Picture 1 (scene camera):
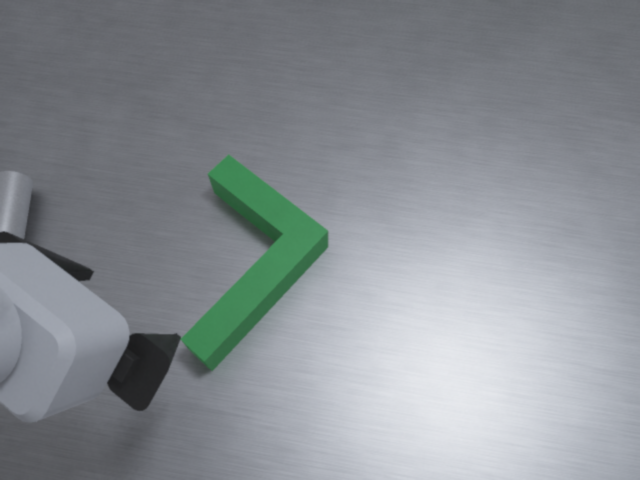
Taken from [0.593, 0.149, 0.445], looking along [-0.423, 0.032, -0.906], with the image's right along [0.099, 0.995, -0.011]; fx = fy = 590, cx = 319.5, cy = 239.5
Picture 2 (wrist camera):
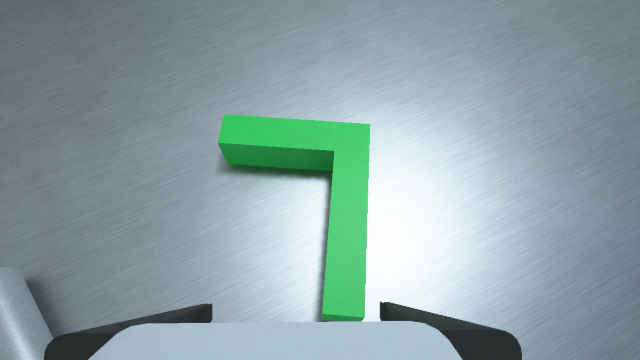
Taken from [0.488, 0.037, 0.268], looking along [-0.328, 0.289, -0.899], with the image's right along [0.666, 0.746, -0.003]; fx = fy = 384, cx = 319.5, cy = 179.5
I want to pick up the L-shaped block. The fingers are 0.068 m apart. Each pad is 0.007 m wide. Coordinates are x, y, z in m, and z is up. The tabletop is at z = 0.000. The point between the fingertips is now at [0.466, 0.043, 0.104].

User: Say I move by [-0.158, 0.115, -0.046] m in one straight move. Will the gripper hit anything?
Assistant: No
